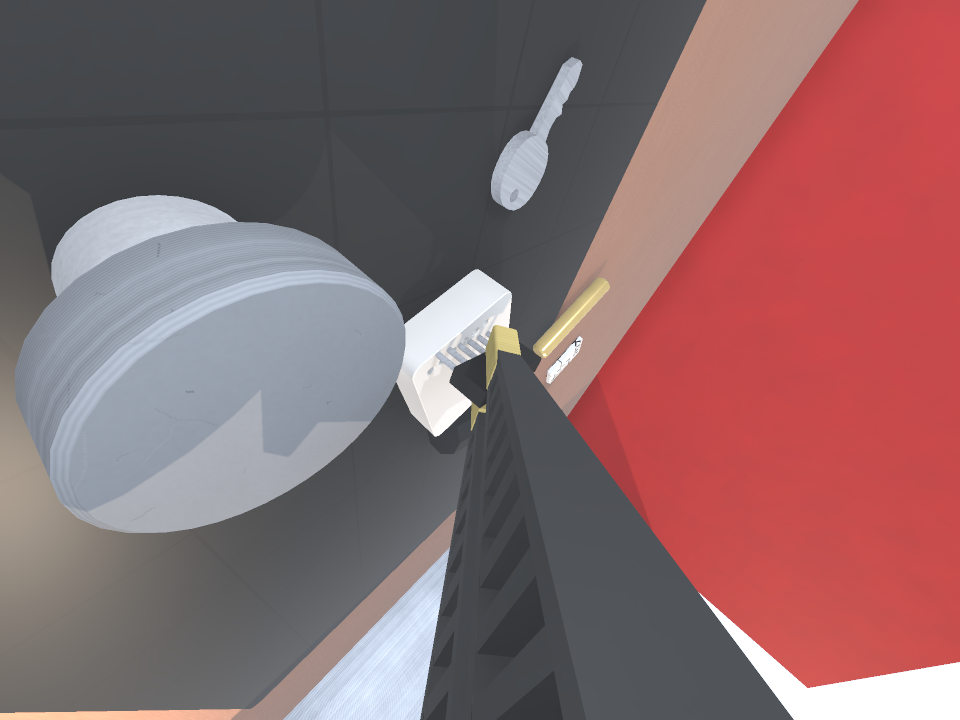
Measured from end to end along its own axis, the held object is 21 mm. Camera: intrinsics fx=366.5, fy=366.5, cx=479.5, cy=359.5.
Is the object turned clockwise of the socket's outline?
Yes.

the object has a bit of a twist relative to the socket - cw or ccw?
cw
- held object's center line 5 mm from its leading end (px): (475, 351)
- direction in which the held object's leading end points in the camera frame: [-0.73, -0.57, 0.36]
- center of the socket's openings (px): (459, 345)
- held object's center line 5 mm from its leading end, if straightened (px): (475, 351)
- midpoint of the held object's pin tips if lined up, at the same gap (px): (460, 346)

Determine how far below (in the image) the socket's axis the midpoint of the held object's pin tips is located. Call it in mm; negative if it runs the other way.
-1.7
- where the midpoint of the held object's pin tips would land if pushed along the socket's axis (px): (463, 342)
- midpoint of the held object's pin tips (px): (464, 342)
